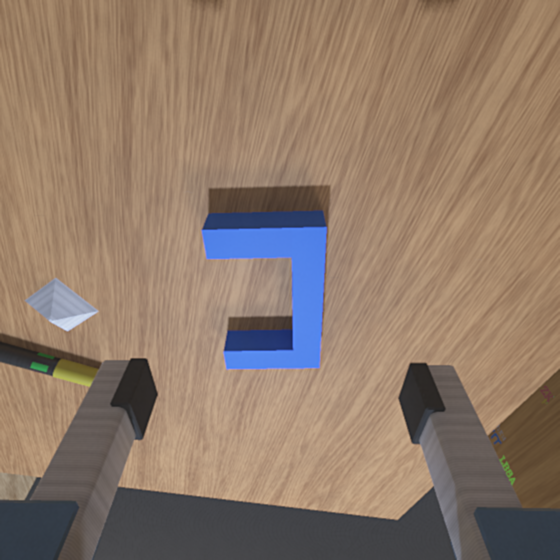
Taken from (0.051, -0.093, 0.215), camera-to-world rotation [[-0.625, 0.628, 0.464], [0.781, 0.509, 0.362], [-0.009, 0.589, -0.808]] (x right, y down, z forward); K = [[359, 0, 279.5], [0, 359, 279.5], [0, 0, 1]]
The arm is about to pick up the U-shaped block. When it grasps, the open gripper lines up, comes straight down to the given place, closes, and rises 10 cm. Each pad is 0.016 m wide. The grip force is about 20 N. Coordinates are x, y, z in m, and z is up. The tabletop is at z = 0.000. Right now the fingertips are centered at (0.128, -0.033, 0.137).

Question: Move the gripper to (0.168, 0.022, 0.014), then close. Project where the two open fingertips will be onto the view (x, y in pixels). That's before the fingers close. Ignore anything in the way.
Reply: (247, 298) and (364, 300)

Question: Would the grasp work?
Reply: Yes.
